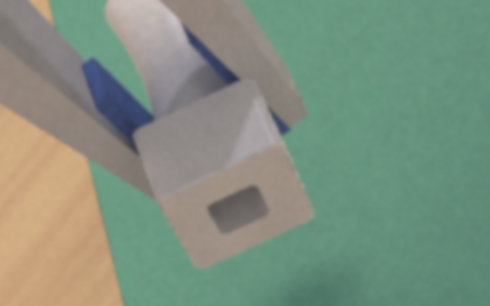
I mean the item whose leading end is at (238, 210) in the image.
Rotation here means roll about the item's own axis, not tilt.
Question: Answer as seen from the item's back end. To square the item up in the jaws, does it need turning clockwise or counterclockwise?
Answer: Clockwise
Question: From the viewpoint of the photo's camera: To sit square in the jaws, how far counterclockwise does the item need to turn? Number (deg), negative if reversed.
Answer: +12.4
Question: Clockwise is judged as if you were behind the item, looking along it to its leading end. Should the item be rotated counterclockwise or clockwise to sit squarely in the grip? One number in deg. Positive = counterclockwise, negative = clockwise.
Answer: -12.4
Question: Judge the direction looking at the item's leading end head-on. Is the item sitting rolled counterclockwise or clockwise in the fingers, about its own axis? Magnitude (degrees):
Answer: 12.4 degrees clockwise
